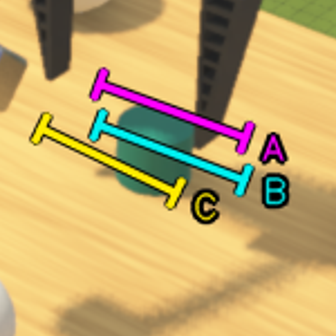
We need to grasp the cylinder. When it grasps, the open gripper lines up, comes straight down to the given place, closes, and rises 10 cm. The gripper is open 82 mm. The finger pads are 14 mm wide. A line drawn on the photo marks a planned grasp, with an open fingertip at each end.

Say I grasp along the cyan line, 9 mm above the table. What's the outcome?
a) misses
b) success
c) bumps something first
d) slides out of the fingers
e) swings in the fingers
b
